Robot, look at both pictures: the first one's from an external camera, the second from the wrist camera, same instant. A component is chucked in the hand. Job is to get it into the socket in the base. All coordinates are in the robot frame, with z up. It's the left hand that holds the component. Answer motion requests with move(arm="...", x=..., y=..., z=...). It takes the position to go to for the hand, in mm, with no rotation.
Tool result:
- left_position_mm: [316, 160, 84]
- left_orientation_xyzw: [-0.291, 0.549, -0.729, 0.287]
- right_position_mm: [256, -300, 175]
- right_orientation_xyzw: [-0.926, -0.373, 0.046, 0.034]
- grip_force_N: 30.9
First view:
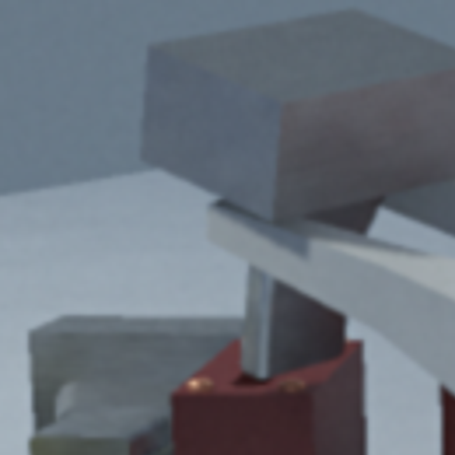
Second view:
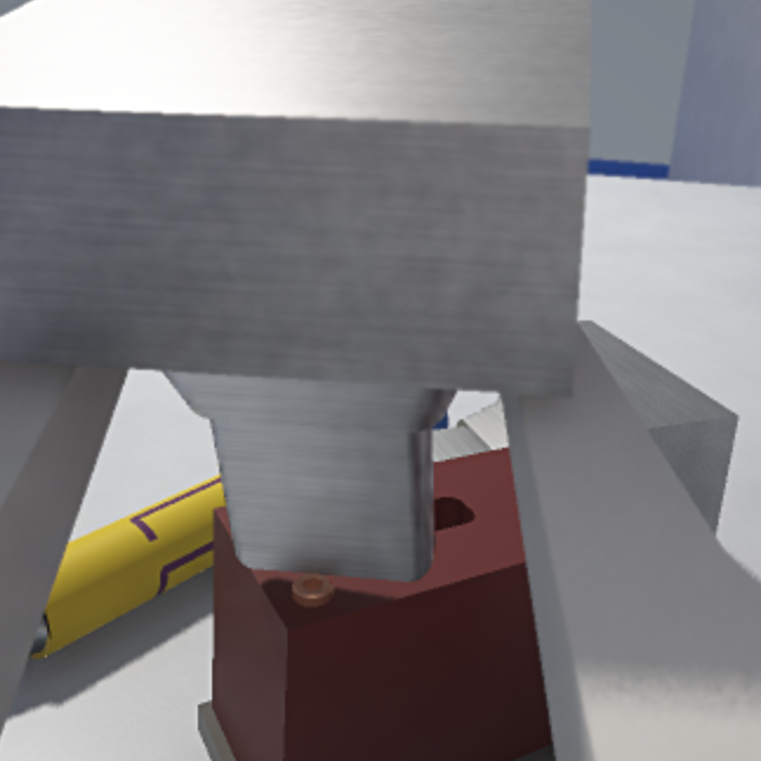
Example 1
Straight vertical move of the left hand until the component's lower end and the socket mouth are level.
move(arm="left", x=316, y=160, z=79)
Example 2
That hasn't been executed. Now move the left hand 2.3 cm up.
move(arm="left", x=316, y=160, z=107)
